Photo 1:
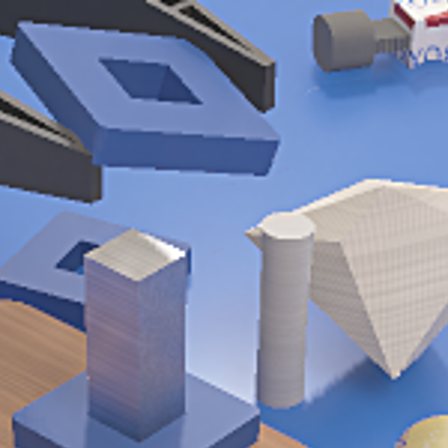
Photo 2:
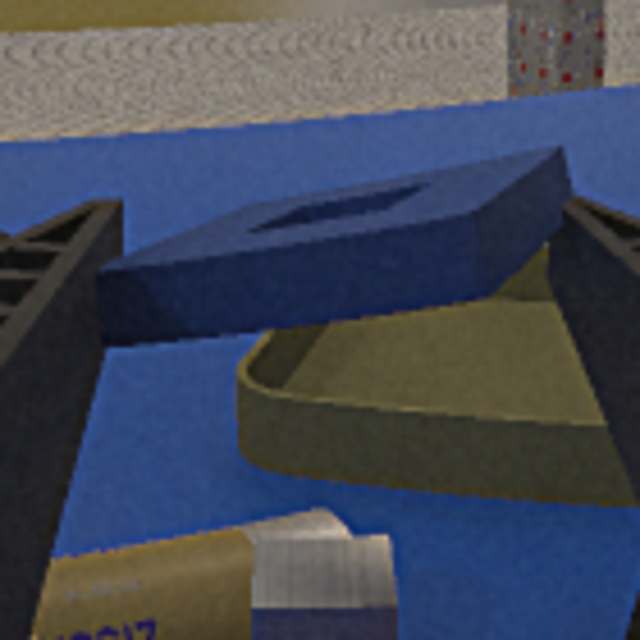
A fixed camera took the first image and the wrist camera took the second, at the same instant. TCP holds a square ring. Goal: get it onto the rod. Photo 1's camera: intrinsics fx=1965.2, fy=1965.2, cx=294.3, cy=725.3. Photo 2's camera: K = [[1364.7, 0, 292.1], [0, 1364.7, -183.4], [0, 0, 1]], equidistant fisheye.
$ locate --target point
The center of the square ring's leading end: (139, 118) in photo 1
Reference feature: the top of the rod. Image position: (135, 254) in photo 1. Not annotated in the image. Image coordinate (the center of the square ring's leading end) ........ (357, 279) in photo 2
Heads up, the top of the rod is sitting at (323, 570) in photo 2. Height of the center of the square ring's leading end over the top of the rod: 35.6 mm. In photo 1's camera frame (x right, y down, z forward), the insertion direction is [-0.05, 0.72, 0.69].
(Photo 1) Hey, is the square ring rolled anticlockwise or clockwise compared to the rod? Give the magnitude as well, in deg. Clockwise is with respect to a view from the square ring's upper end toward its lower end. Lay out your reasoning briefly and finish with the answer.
Across its lower end, its midline runs from (47, 111) to (225, 124)
Matched to the rod, that would run from (70, 132) to (202, 105)
So it's rolled about 22° clockwise
=> 22° clockwise

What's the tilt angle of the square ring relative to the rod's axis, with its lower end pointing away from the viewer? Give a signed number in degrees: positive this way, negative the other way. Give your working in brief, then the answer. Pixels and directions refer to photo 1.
Lower end at (139, 118)
10 mm back along its center line: (152, 73)
If it were straight, that would be at (138, 72)
The difference has a component of 0.9 px away from the viewer
At about 2.19 px/mm, that's 0.9 / 2.19 = 0.4 mm
Its upper end leans asin(0.4 / 10) = 2° that way, so its lower end points toward the viewer
=> -2

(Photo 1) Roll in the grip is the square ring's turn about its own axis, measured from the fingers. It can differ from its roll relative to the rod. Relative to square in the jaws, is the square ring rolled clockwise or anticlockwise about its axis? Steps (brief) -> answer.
Across its lower end, its midline runs from (47, 111) to (225, 124)
Square in the fingers, that would run from (71, 133) to (201, 104)
So it's rolled about 23° clockwise
=> clockwise

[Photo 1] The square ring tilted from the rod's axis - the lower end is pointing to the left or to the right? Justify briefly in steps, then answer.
Lower end at (139, 118)
10 mm back along its center line: (152, 73)
If it were straight, that would be at (138, 72)
The difference has a component of 13.6 px to the right
At about 4.86 px/mm, that's 13.6 / 4.86 = 2.8 mm
Its upper end leans asin(2.8 / 10) = 16° that way, so its lower end points to the left
=> left

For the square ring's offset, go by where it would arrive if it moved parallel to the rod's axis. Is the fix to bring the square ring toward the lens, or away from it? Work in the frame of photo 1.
Away from the lens, 5.9 mm.

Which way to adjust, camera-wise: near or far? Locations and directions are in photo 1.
Far.
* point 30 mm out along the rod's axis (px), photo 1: (134, 129)
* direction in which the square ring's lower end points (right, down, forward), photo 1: [-0.32, 0.72, 0.61]
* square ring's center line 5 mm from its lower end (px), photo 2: (347, 237)
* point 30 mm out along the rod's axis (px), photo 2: (325, 341)
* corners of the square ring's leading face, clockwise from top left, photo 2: (95, 350), (263, 264), (580, 209), (491, 299)
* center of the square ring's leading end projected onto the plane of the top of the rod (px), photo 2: (352, 550)
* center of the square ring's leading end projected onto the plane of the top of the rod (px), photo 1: (140, 268)
